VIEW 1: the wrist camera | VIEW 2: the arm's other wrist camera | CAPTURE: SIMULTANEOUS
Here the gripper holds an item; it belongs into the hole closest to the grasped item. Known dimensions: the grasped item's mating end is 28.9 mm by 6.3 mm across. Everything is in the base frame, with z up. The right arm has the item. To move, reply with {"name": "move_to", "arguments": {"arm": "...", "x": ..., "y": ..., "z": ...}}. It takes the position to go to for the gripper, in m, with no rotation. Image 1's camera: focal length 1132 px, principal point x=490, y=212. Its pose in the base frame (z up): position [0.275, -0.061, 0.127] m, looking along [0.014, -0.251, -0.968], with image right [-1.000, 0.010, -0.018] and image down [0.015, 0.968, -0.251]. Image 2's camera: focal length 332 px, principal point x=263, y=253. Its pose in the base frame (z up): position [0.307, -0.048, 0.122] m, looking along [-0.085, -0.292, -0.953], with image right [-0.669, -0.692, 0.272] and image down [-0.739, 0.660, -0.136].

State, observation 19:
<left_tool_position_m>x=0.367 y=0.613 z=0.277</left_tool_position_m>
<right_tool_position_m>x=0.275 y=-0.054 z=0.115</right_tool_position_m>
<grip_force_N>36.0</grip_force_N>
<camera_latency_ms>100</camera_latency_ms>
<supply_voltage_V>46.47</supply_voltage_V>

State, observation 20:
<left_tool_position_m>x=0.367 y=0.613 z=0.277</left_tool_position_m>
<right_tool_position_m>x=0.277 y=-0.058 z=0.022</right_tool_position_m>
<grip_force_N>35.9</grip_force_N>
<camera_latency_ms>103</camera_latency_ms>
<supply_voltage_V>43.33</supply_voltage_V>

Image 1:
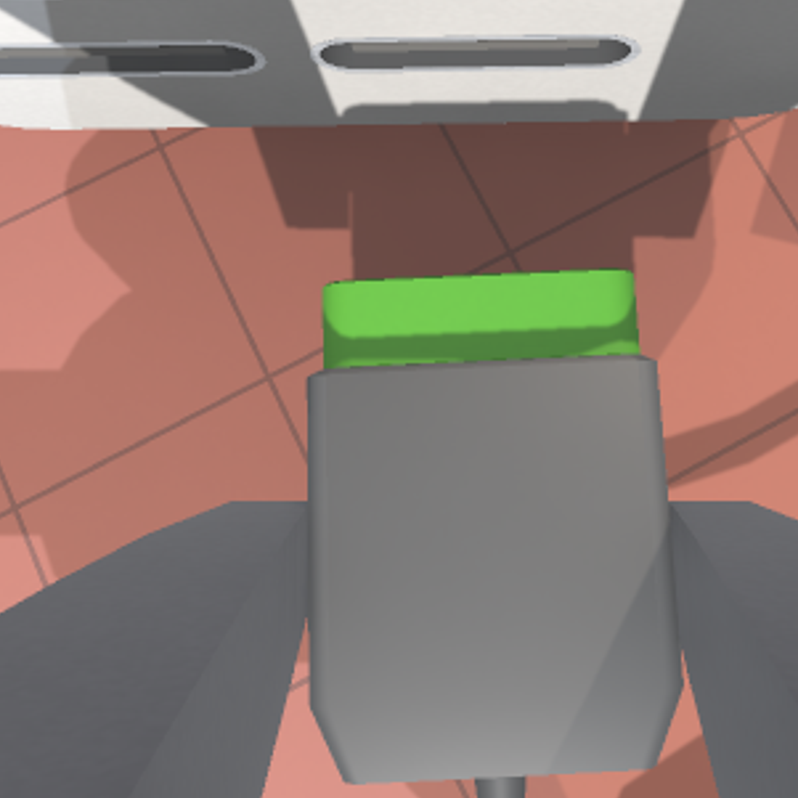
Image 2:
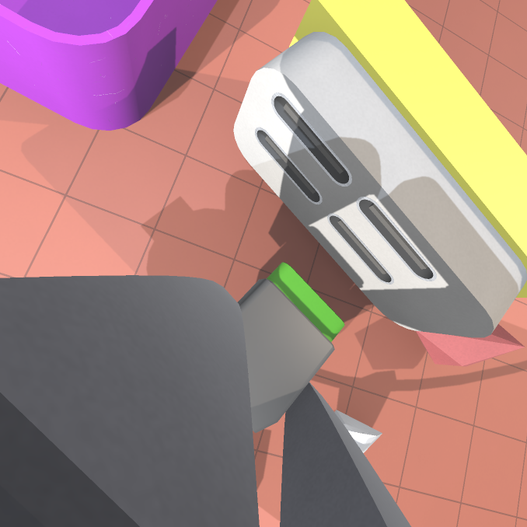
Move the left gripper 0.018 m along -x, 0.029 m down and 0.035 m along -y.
{"name": "move_to", "arguments": {"arm": "left", "x": 0.349, "y": 0.578, "z": 0.248}}
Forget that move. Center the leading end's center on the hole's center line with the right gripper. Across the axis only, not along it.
{"name": "move_to", "arguments": {"arm": "right", "x": 0.277, "y": -0.058, "z": 0.026}}
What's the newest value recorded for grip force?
35.9 N
